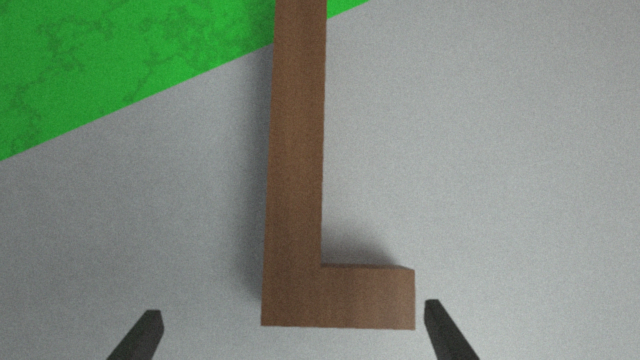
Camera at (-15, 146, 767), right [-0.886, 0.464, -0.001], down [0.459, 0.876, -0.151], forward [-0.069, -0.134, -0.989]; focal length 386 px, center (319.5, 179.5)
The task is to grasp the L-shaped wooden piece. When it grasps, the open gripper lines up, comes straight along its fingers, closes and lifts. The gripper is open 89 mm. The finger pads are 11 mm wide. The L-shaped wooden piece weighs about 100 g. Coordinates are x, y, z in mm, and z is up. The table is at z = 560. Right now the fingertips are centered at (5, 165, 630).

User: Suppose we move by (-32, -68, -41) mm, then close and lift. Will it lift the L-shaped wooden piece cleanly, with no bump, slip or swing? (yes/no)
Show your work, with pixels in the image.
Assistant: Open fingertips: (200, 136) and (387, 130)
Their height above the table: 29 mm
Way in: clear.
The fingers overlap it by 8 mm from their tips.
Width at the pads: 25 mm
Once gripped, the pads press on it head-on.
Weight: about 100 g
Center of mass: (311, 184)
The pads can hold that.
Answer: yes

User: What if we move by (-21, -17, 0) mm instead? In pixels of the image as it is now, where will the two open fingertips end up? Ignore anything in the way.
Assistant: (197, 246) and (451, 236)

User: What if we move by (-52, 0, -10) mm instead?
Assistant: (299, 247) and (536, 239)

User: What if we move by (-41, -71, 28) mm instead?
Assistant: (153, 54) and (449, 44)

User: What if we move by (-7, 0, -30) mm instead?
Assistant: (207, 296) and (420, 288)

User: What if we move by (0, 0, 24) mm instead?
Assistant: (127, 338) and (447, 326)
